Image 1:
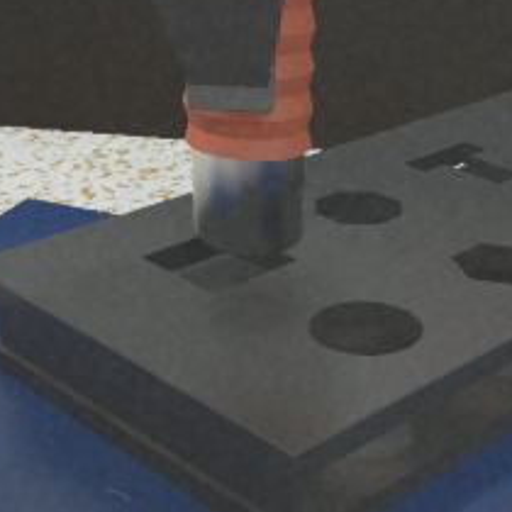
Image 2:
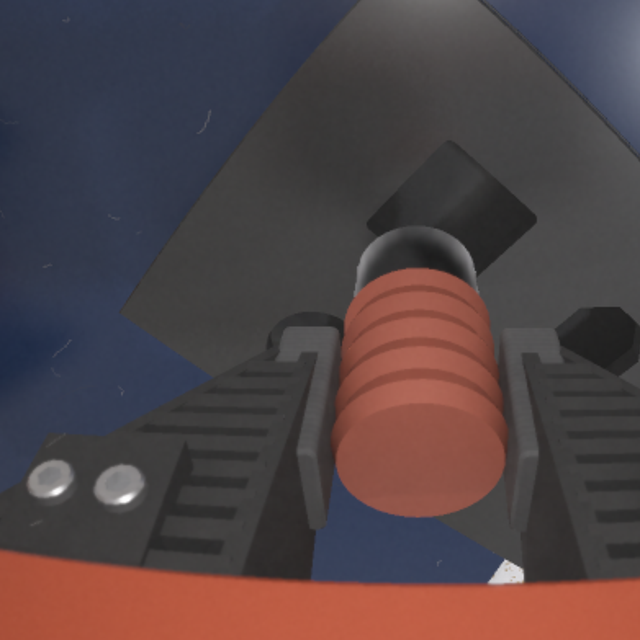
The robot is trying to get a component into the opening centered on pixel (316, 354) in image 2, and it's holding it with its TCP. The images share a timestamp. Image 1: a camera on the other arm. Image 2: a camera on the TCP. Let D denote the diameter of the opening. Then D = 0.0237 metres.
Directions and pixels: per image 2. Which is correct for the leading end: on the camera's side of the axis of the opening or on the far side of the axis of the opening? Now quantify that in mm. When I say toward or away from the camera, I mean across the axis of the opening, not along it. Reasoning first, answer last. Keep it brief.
Image 2: leading end at x=415, y=275, opening at x=316, y=354
Image 1: leading end at x=249, y=235, opening at x=365, y=327
Let g be the gap along the axis, d the offset away from image 2's camera, and s the offset to the right in image 2
s ≈ 18.0 mm
In image 2 it looks -19.8 mm out along the axis: 0.6 g + 0.79 d - 0.08 s = -19.8
In image 1 it looks 18.0 mm out along the axis: 0.9 g - 0.09 d + 0.44 s = 18.0
Solving: g = 8.2 mm, d = -29.5 mm
So: 29.5 mm to the camera's side

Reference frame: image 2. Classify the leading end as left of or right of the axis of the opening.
right

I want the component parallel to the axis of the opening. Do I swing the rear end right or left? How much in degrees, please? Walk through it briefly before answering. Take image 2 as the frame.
Leading end at x=415, y=275
50 mm back along its center line: x=420, y=464
If it were straight, that would be at x=406, y=455
The difference has a component of 16.7 px right
At about 7.24 px/mm, that's 16.7 / 7.24 = 2.3 mm
Its rear end leans asin(2.3 / 50) = 3° that way, so its leading end points left
So: 3° left

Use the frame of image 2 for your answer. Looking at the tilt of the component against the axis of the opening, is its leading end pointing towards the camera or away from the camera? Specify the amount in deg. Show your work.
If it were straight, the component would be seen about 29° from end-on
It's seen about 31° from end-on
Its rear end leans 31 - 29 = 2° away from the camera, so its leading end points towards the camera
So: 2° towards
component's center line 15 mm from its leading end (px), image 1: x=248, y=160
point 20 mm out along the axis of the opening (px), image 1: x=368, y=228
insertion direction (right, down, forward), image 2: [0.03, -0.58, 0.82]
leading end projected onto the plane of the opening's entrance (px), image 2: x=417, y=255
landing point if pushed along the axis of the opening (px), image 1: x=251, y=273
